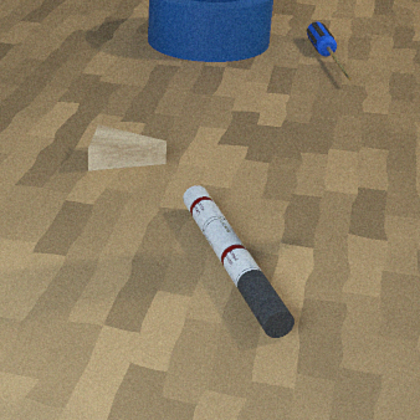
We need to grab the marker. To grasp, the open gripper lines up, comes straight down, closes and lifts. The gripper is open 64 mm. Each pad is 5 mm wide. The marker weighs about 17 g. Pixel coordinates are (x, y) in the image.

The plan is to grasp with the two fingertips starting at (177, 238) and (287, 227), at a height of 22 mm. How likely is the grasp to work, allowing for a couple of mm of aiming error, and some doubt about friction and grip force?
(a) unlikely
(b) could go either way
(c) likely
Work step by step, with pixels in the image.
Way in: clear.
Between the pads: nothing. They close 6 mm short of it.
Answer: a
